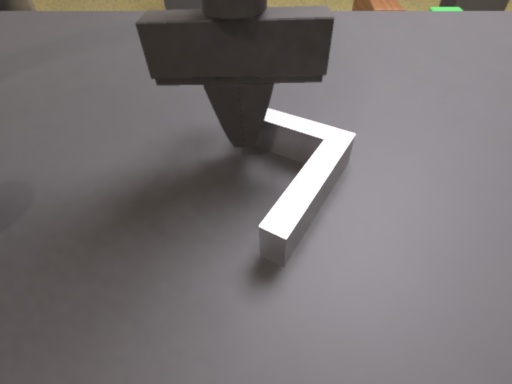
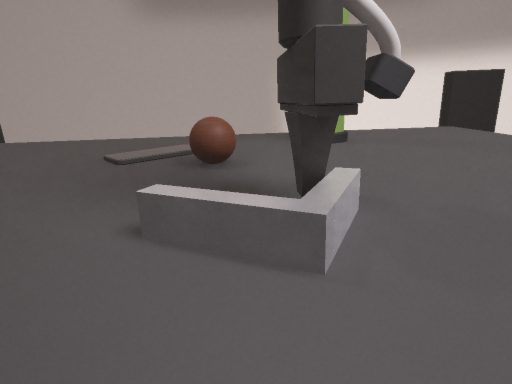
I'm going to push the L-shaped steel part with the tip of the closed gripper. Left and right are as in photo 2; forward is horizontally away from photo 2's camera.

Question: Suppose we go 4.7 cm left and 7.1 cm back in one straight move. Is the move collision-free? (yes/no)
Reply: no
